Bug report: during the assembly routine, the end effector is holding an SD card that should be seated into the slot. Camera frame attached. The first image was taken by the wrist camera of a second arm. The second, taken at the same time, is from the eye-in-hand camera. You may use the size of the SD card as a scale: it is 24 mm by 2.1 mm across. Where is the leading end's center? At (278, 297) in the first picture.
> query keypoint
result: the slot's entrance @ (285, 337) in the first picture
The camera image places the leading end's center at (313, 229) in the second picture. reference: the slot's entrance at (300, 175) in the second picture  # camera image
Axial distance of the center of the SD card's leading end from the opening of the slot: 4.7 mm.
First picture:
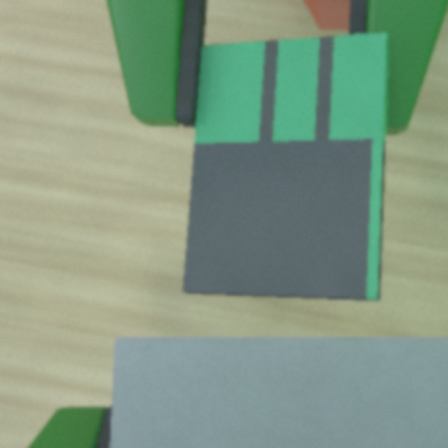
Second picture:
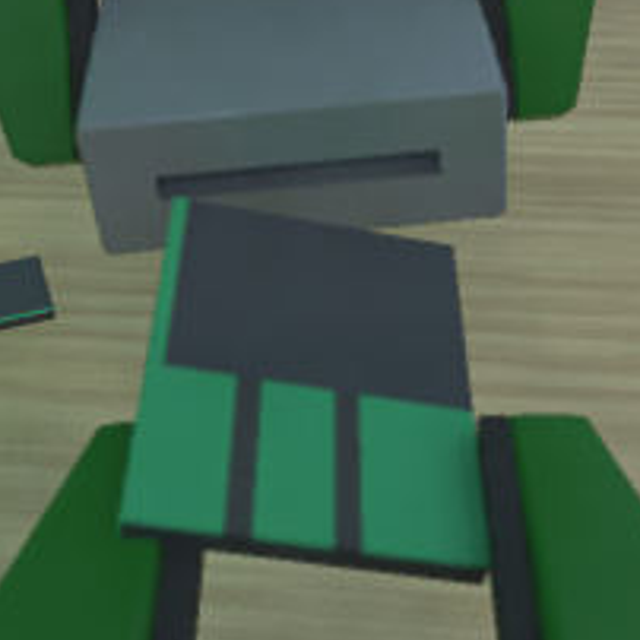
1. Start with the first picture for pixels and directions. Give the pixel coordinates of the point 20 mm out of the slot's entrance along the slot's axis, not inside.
(285, 167)

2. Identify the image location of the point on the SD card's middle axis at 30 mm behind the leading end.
(292, 56)

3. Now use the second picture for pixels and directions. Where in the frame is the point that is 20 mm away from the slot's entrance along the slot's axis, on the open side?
(309, 341)

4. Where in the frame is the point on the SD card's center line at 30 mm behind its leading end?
(307, 528)

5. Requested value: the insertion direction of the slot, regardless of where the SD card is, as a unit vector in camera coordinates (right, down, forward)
[-0.10, -0.56, 0.83]

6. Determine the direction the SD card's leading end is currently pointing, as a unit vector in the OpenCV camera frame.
[-0.04, -0.56, 0.83]

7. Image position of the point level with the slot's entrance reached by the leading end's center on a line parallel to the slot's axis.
(311, 194)

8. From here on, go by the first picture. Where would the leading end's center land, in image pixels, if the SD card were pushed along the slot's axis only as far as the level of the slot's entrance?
(278, 337)

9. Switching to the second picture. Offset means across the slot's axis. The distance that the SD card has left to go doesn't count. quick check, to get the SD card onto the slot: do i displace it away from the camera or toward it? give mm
toward the camera, 2.2 mm

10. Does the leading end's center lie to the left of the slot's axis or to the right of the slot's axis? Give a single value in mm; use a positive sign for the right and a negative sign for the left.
0.9

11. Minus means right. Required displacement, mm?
0.9 mm

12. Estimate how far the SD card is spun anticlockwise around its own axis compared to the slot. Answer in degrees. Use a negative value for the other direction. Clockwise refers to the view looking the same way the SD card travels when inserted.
-17

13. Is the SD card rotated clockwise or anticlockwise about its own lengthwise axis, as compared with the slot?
clockwise

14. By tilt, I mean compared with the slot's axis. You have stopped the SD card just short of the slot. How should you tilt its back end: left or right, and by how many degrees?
Right, 3°

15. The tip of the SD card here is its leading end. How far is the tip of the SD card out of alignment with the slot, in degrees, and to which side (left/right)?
3 degrees, right

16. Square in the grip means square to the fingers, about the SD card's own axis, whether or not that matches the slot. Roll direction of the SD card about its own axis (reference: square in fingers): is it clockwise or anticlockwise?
clockwise

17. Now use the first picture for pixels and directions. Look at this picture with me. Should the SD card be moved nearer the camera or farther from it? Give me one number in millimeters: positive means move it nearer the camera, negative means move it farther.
+2.2 mm

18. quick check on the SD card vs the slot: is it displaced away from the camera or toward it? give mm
away from the camera, 2.2 mm
